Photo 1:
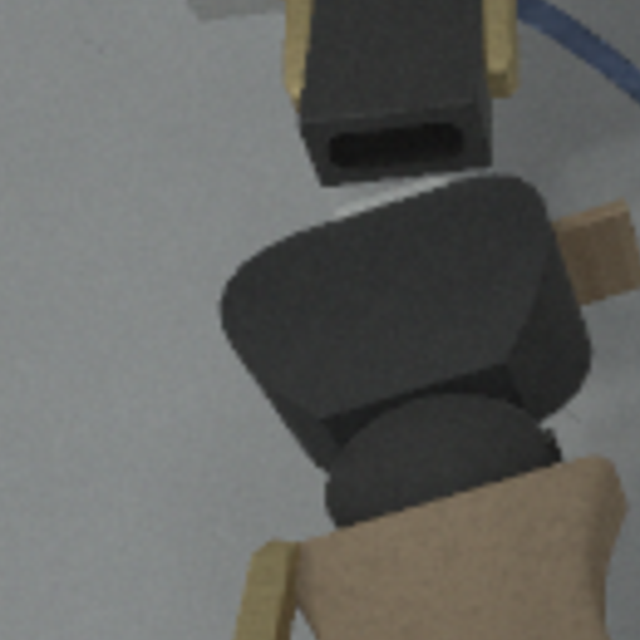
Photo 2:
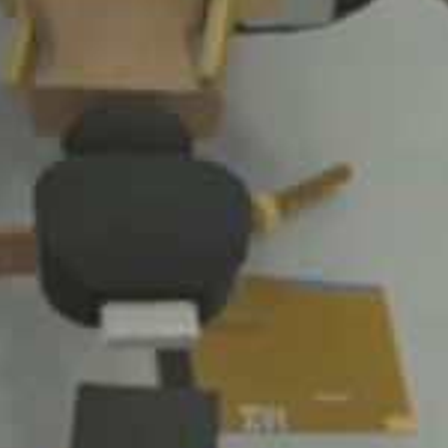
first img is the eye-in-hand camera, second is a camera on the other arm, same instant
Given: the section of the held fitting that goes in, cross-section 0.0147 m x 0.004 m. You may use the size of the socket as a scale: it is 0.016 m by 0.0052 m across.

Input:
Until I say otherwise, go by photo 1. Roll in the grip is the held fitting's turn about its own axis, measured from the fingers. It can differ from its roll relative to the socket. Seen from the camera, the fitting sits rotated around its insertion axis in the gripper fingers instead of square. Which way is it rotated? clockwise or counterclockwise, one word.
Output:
counterclockwise
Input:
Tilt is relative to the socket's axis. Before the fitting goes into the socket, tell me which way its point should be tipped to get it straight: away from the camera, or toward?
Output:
Toward
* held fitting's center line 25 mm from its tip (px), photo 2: [137, 209]
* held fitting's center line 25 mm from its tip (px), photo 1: [421, 372]
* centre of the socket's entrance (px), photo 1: [396, 146]
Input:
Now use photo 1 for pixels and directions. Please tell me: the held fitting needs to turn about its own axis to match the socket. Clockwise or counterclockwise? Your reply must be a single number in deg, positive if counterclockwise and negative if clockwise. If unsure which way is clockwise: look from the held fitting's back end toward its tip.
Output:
-6
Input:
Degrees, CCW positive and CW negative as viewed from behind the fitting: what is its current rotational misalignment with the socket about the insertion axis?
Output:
6°
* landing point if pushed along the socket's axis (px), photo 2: [147, 399]
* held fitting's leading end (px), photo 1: [393, 204]
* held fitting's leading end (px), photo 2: [152, 342]
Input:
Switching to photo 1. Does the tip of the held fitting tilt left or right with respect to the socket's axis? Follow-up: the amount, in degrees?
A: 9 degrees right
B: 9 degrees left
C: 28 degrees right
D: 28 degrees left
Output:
B
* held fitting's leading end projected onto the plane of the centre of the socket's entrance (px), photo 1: [398, 144]
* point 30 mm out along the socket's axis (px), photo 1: [381, 345]
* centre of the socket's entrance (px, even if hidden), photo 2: [149, 400]
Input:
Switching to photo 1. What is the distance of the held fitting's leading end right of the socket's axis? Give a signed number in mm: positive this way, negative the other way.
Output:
0.2
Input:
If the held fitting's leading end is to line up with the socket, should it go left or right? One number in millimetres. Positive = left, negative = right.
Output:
0.2
